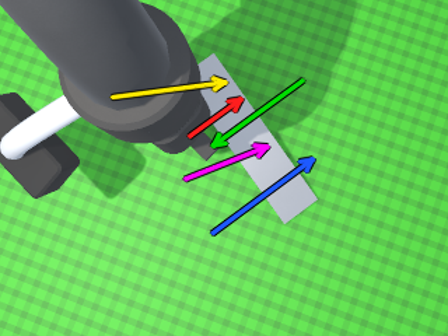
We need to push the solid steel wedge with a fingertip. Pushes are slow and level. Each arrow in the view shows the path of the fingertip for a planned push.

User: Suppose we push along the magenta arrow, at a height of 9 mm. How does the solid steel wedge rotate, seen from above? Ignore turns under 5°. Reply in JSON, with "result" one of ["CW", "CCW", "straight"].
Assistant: {"result": "CCW"}
